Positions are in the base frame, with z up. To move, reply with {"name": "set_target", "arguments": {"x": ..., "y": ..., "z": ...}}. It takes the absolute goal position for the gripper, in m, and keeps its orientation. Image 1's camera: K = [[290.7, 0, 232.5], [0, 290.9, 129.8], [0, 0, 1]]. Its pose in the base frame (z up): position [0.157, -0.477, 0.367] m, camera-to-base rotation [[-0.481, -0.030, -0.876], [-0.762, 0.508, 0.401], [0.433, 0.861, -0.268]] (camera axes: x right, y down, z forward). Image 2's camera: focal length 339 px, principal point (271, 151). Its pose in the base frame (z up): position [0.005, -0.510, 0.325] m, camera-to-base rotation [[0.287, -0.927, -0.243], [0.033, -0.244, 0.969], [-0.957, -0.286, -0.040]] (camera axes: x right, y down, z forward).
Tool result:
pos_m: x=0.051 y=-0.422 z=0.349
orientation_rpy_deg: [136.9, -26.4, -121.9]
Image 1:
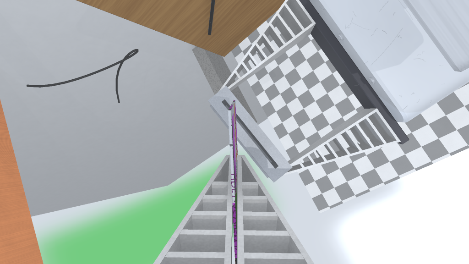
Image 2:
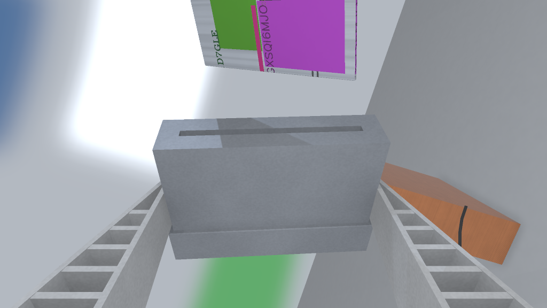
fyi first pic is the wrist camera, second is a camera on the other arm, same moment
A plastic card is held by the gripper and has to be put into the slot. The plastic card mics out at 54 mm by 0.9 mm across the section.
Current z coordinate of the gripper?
0.349

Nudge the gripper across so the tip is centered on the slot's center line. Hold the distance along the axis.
{"name": "set_target", "arguments": {"x": 0.047, "y": -0.432, "z": 0.347}}
